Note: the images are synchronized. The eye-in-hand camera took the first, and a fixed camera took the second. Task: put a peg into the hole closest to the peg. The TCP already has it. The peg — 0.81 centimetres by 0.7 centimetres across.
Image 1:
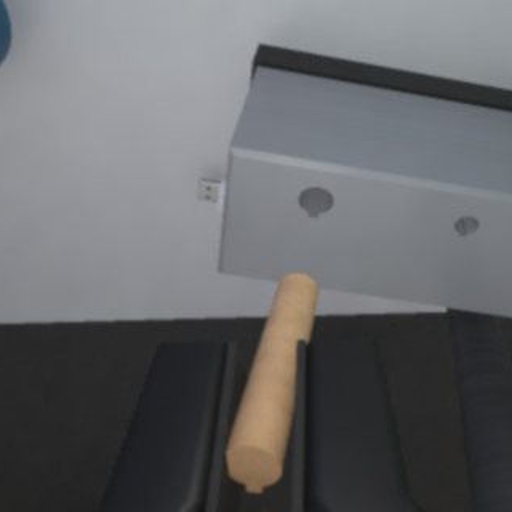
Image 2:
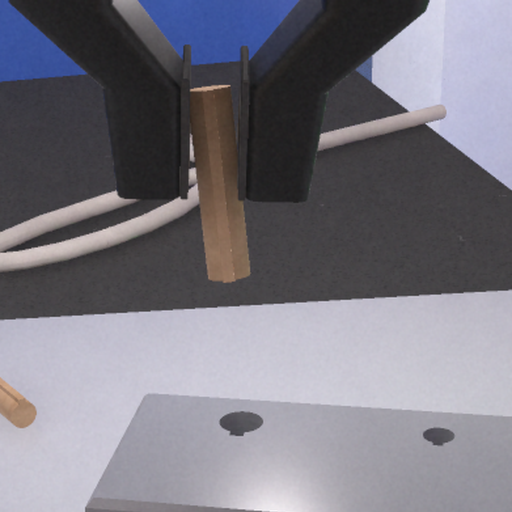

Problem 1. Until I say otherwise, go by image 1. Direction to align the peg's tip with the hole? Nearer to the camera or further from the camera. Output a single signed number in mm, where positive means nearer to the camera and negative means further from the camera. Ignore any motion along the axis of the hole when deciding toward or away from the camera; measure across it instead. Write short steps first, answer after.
Image 1: tip at (298, 289), hole at (316, 200)
Image 2: tip at (229, 275), hole at (241, 421)
Let g be the gap along the axis, d the offset away from image 1's camera, and s the offset to the right in image 1
s ≈ -1.6 mm
In image 1 it looks 15.1 mm out along the axis: 0.66 g + 0.75 d + 0.01 s = 15.1
In image 2 it looks 24.1 mm out along the axis: 0.88 g - 0.48 d - 0.05 s = 24.1
Solving: g = 25.9 mm, d = -2.6 mm
Final answer: -2.6
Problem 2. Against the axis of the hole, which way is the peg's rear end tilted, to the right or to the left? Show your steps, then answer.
Tip at (298, 289)
30 mm back along its center line: (252, 463)
If it were straight, that would be at (275, 489)
The difference has a component of 25.1 px to the left
At about 8.45 px/mm, that's 25.1 / 8.45 = 3.0 mm
Its rear end leans asin(3.0 / 30) = 6° that way, so its tip points to the right
Final answer: Left
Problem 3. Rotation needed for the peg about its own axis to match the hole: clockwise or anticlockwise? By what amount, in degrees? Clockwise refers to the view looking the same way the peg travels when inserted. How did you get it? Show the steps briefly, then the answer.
Across its tip, its midline runs from (278, 288) to (318, 291)
Matched to the hole, that would run from (278, 285) to (318, 294)
So it's rolled about 11° anticlockwise
Final answer: 11° clockwise
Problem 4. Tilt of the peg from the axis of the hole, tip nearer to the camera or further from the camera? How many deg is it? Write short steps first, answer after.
If it were straight, the peg would be seen about 51° from end-on
It's seen about 42° from end-on
Its rear end leans 51 - 42 = 9° nearer to the camera, so its tip points further from the camera
Final answer: 9° further
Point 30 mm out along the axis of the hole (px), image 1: (304, 320)
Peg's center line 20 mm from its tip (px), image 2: (215, 154)
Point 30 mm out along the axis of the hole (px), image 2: (236, 258)
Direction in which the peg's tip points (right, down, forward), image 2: [0.12, 0.95, 0.30]
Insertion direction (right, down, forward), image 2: [0.04, 0.88, 0.47]
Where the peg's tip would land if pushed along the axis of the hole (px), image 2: (233, 414)
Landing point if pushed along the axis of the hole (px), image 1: (309, 190)
